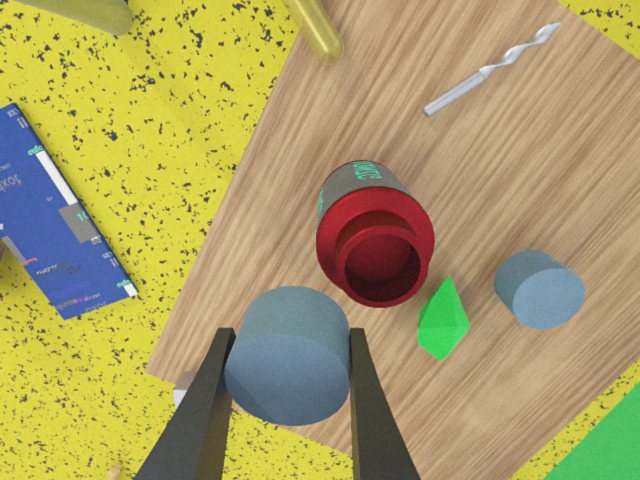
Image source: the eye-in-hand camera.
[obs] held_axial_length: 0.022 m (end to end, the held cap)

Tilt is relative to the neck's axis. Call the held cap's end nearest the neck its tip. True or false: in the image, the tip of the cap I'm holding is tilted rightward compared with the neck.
True
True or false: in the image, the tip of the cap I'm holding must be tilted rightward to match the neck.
False
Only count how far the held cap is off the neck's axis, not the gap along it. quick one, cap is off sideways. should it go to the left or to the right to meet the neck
to the right
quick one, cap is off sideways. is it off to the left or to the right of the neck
to the left
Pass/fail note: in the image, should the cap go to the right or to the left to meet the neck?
To the right
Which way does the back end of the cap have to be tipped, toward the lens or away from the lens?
Toward the lens
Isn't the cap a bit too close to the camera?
No
